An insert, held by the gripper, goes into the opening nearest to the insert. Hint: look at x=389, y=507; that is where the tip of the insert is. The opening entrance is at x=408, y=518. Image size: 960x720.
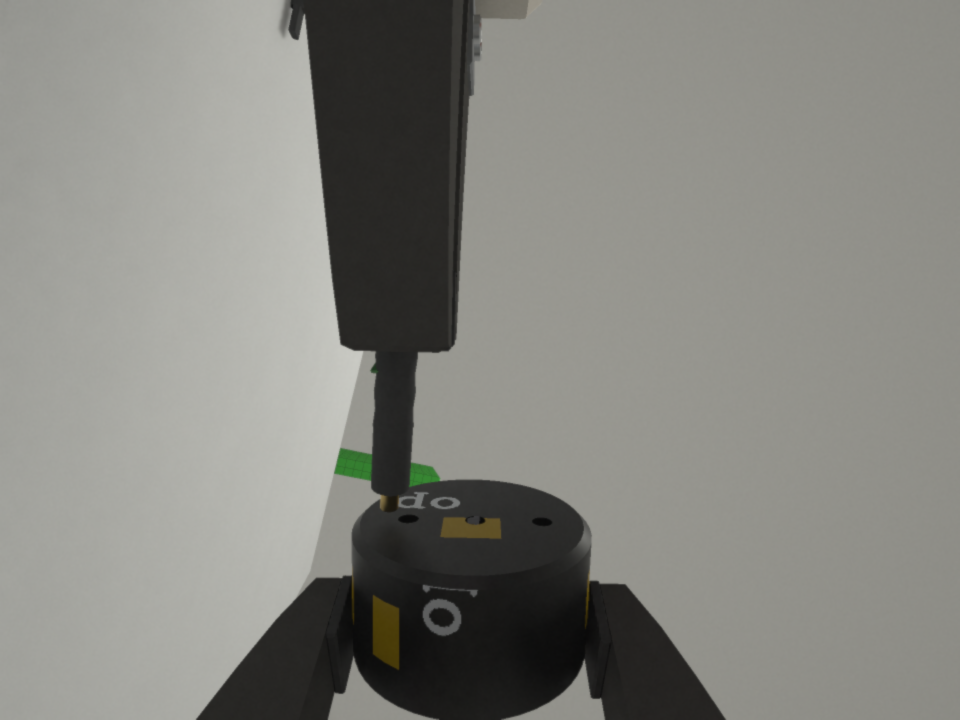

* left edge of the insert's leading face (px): x=380, y=507
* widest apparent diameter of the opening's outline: 21 px
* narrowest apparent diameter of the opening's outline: 9 px
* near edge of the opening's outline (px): x=408, y=523
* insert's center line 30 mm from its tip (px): x=396, y=367
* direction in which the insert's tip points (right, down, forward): [-0.10, 0.95, 0.30]
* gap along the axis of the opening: 3 mm
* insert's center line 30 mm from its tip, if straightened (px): x=388, y=361
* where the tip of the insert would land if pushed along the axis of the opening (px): x=389, y=519

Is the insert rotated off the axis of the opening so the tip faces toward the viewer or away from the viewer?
away

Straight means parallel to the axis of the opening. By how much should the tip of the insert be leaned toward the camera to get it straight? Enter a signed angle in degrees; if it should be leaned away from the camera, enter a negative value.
9°

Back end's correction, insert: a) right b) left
b

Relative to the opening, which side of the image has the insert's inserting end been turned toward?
Left
